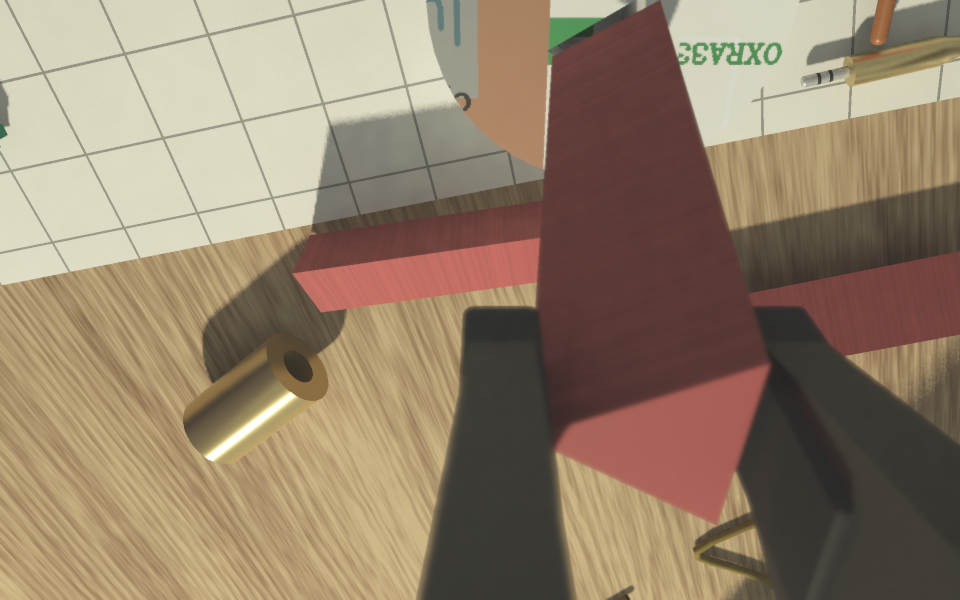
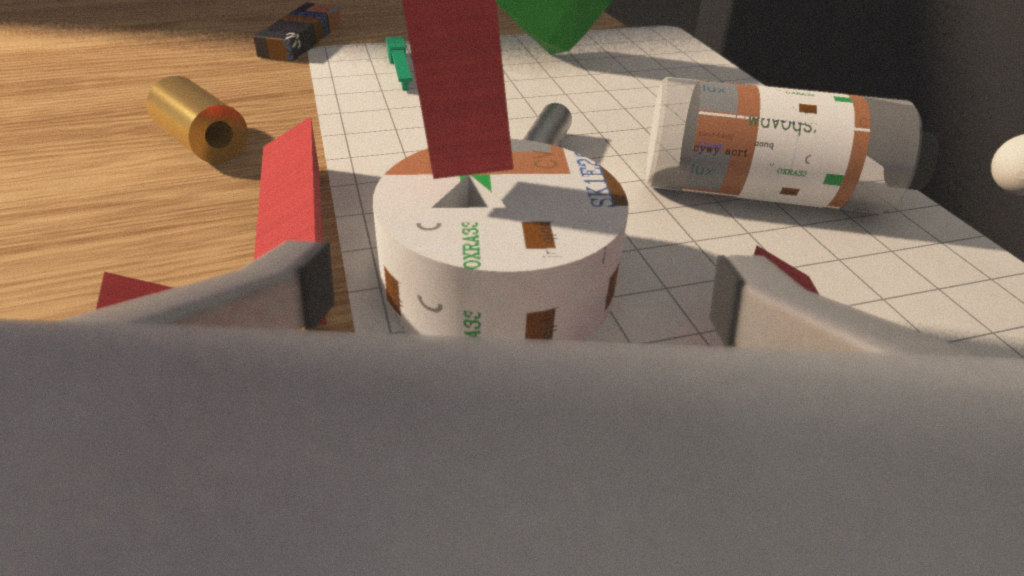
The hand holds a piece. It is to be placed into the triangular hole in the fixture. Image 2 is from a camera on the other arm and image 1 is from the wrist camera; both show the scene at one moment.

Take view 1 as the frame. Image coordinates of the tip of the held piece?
(618,58)
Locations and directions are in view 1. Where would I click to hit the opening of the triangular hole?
(610,51)
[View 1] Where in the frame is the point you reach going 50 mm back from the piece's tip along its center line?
(631,157)
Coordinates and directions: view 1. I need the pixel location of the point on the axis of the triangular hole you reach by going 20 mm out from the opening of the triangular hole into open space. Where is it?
(622,71)
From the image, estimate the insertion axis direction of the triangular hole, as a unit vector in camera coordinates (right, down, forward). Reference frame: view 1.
[0.00, -0.52, 0.86]
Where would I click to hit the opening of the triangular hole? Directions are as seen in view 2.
(469,195)
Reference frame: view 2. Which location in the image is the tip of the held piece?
(472,165)
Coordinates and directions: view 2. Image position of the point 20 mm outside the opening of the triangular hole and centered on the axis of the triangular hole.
(469,145)
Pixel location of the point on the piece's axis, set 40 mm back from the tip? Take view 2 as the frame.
(456,47)
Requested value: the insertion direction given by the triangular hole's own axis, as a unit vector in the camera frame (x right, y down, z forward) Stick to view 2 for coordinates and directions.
[-0.04, 0.78, 0.62]
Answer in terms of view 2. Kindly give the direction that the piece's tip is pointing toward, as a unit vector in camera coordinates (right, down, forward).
[0.10, 0.83, 0.55]
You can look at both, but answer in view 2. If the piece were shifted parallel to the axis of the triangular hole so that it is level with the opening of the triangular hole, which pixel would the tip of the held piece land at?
(472,196)
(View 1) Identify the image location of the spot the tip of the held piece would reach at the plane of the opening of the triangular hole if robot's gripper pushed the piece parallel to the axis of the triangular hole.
(610,46)
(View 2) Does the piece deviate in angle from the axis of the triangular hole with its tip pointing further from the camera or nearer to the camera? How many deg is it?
nearer, 5°
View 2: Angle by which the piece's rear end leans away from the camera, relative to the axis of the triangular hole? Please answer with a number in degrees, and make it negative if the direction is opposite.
5
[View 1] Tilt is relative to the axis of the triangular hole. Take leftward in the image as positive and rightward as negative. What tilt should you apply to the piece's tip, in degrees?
5°
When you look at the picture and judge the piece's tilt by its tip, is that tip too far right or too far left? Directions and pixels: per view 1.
The tip is too far right.
